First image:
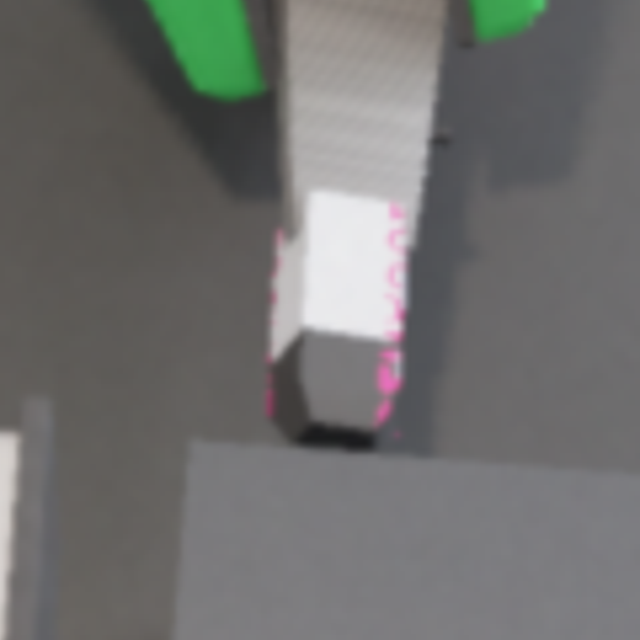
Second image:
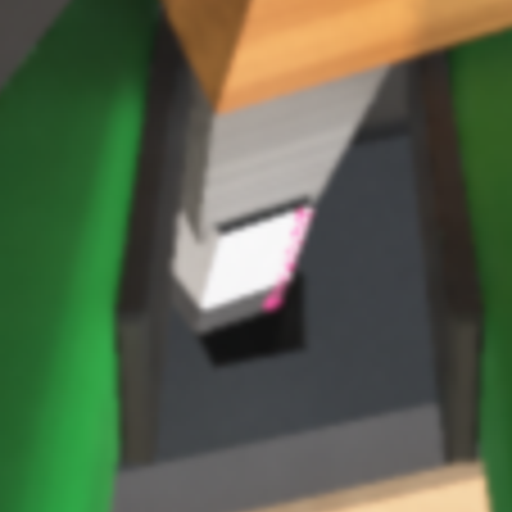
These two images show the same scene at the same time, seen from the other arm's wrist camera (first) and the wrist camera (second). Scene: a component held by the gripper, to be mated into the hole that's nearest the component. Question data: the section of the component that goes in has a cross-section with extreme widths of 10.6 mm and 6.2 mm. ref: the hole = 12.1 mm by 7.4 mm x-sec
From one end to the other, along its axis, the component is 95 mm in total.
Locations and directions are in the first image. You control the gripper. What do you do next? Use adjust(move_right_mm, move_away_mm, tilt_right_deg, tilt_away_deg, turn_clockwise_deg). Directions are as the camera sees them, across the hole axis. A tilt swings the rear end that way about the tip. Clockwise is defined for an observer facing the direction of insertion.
adjust(4.1, 1.2, 0, 0, 8)
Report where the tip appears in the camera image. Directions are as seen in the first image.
(338, 438)
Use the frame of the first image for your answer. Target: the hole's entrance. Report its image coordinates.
(387, 532)
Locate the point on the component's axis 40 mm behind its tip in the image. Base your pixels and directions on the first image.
(358, 39)
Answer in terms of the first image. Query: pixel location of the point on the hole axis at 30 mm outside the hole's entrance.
(399, 217)
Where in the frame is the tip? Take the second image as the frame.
(217, 302)
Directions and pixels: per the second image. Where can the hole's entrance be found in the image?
(249, 319)
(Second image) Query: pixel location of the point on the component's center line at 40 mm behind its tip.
(289, 59)
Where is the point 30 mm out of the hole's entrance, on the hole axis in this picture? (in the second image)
(302, 160)
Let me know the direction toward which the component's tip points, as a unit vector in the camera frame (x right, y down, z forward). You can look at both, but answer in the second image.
[-0.16, 0.54, 0.83]
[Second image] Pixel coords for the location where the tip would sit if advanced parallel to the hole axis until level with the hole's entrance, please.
(207, 337)
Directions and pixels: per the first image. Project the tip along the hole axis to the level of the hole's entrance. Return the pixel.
(334, 522)
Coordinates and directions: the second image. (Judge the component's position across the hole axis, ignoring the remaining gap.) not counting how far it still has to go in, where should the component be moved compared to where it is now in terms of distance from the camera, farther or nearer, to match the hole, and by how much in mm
farther, 3.0 mm
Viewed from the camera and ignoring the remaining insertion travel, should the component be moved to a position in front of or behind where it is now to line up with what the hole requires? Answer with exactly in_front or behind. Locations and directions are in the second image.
behind
